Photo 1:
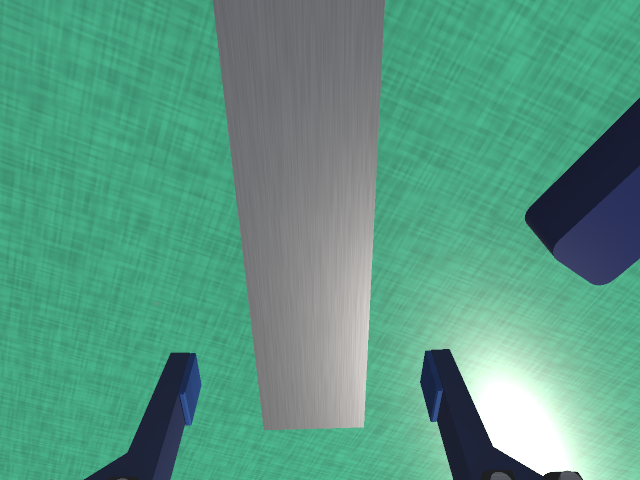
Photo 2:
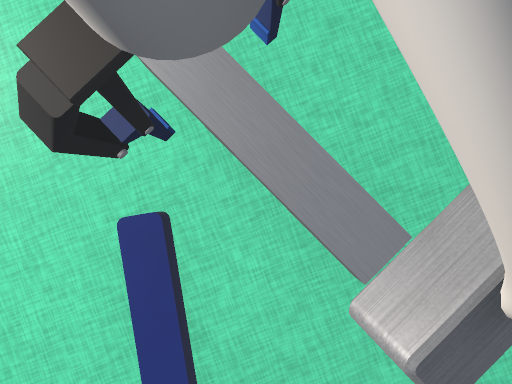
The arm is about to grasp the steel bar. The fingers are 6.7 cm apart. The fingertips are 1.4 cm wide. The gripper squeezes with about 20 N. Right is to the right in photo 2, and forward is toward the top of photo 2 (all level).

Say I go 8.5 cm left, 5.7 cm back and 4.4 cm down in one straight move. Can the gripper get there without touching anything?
No
